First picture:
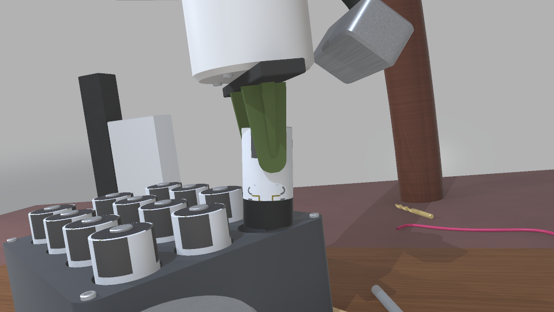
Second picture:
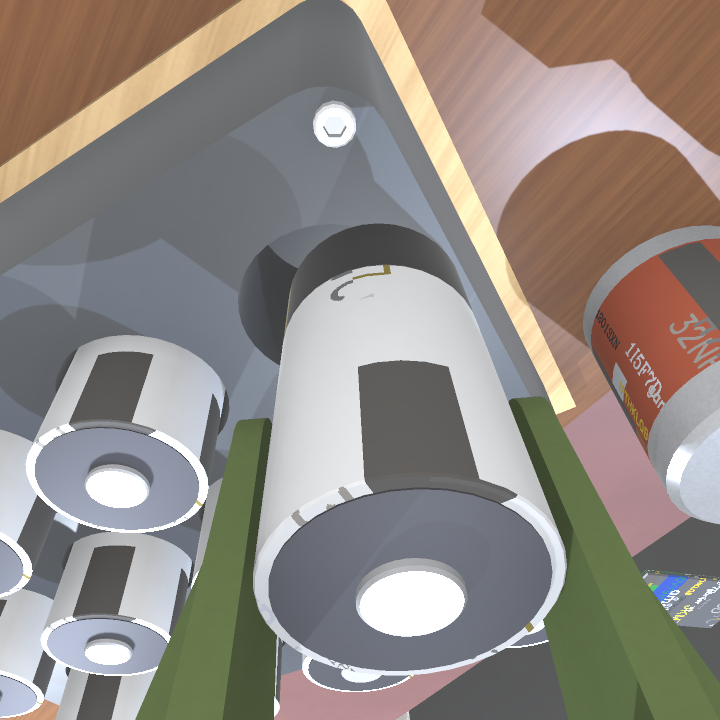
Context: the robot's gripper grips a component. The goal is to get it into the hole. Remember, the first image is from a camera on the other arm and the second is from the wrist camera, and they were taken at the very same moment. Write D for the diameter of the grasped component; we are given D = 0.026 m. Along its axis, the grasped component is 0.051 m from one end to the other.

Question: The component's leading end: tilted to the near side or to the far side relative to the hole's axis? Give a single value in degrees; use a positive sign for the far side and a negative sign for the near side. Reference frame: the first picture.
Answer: -2

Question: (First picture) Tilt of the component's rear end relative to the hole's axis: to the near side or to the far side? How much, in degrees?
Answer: Far side, 2°

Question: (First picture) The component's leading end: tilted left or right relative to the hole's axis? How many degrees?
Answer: Left, 6°

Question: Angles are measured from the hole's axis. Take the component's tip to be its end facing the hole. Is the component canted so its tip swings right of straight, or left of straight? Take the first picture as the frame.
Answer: Left

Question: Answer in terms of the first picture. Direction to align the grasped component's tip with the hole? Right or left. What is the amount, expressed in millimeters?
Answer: Left, 2.6 mm

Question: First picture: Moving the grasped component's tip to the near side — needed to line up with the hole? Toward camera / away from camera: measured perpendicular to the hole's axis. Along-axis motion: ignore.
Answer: No

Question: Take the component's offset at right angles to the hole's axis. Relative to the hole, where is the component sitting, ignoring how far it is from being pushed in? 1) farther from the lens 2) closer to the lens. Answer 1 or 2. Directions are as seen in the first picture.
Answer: 2
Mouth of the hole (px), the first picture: (263, 224)
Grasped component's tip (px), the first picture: (268, 224)
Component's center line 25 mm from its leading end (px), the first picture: (267, 176)
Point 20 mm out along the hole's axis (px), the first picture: (258, 188)
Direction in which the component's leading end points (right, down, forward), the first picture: [0.02, 1.00, 0.05]
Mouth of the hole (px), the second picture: (332, 308)
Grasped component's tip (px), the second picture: (375, 305)
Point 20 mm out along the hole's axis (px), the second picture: (334, 397)
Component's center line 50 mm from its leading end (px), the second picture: (410, 591)
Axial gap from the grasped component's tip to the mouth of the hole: 1.7 mm
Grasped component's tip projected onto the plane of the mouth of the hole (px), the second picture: (375, 298)
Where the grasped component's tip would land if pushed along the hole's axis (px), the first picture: (268, 227)

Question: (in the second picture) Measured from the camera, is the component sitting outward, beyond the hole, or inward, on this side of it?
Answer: Inward

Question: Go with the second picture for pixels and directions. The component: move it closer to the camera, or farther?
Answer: Farther
